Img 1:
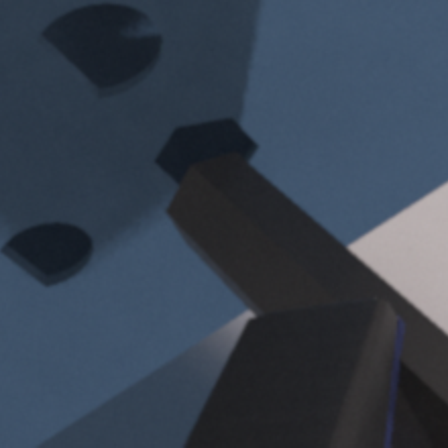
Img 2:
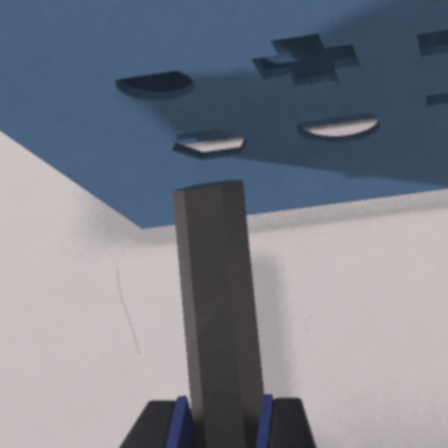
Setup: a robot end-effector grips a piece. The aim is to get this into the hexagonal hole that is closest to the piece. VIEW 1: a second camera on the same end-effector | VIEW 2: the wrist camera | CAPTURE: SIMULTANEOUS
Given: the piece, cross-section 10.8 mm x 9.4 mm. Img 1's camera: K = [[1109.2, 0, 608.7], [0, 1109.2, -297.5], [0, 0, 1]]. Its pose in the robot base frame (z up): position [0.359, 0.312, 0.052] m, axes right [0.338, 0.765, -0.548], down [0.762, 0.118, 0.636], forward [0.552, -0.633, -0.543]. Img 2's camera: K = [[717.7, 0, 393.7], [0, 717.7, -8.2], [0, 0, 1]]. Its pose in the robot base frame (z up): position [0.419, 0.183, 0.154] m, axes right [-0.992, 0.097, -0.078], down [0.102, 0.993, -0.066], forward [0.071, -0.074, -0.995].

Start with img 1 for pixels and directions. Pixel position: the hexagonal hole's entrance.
(205, 156)
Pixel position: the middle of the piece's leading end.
(210, 196)
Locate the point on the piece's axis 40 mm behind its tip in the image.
(412, 388)
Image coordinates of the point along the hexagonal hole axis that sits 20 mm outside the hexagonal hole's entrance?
(215, 296)
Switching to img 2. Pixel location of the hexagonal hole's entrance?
(209, 145)
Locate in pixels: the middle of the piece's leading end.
(207, 185)
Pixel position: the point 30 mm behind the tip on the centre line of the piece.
(226, 390)
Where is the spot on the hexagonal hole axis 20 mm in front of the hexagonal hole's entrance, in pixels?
(200, 275)
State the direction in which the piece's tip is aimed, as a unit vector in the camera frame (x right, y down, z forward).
[-0.13, -0.98, 0.15]
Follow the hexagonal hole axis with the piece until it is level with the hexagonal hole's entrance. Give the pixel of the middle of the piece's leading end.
(210, 146)
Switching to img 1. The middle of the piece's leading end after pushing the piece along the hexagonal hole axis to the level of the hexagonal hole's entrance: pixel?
(207, 155)
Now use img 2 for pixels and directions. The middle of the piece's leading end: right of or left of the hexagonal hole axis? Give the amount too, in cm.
Right, 0.01 cm
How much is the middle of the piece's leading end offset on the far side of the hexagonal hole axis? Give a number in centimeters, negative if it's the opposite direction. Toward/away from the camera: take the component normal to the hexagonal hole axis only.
0.03
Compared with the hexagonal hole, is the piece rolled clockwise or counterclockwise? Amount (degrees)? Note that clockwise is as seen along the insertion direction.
Clockwise, 10°
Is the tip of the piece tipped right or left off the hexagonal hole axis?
Left
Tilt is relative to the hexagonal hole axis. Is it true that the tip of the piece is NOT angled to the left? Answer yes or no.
no
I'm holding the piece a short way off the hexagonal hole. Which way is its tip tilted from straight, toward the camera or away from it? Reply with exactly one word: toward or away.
toward
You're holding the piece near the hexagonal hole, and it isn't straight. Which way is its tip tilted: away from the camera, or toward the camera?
toward
